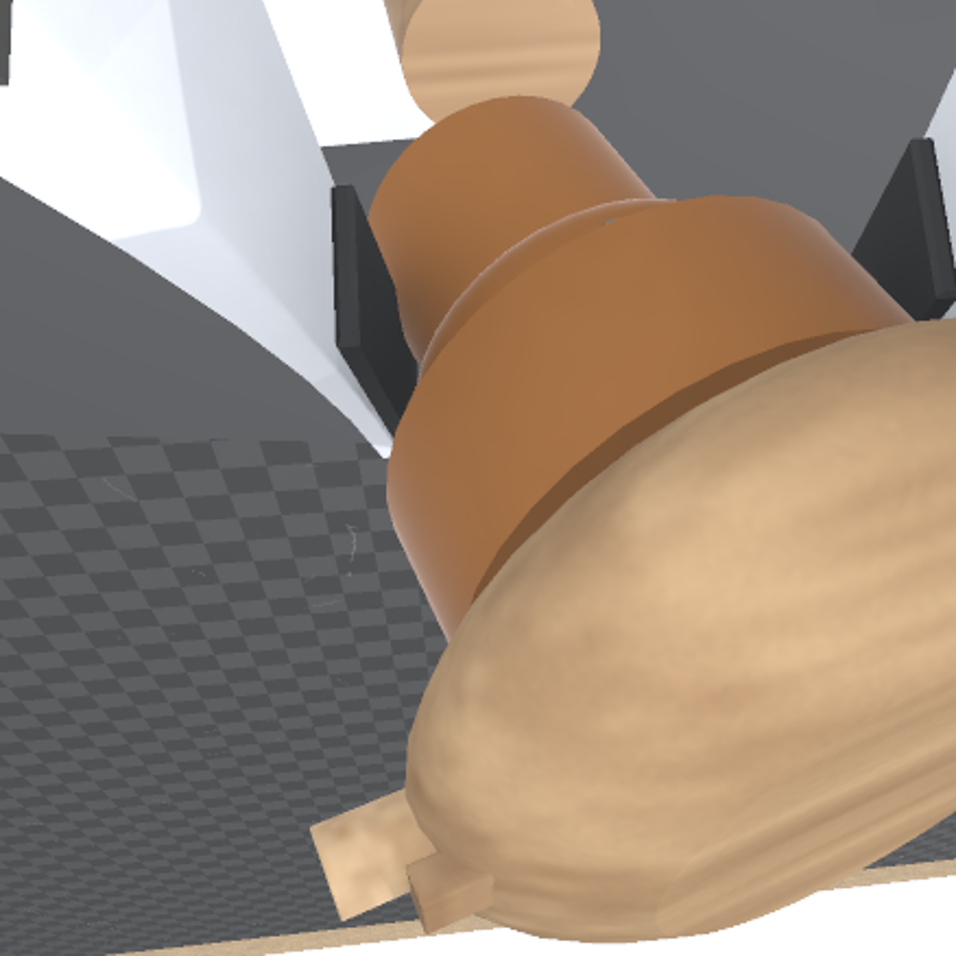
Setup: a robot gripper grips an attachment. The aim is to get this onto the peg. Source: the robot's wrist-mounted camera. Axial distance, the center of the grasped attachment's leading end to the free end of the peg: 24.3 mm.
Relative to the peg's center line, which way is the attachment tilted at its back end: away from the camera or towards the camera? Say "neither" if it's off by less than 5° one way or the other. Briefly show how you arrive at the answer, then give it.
If it were straight, the attachment would be seen about 43° from end-on
It's seen about 42° from end-on
Its back end leans 43 - 42 = 1° towards the camera, so its leading end points away from the camera
Answer: neither

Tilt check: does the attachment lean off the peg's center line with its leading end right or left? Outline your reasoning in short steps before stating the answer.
Leading end at [493, 221]
50 mm back along its center line: [766, 616]
If it were straight, that would be at [634, 684]
The difference has a component of 146.0 px right
At about 13.76 px/mm, that's 146.0 / 13.76 = 10.6 mm
Its back end leans asin(10.6 / 50) = 12° that way, so its leading end points left
Answer: left

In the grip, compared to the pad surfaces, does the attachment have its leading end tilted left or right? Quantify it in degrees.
22° left

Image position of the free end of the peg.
[502, 55]

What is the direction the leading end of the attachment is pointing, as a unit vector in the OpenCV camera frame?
[-0.43, -0.72, 0.54]

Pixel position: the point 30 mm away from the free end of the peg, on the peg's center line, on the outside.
[570, 245]

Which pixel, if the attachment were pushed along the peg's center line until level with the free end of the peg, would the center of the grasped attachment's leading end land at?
[447, 69]

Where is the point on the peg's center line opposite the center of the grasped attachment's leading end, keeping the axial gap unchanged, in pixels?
[555, 204]
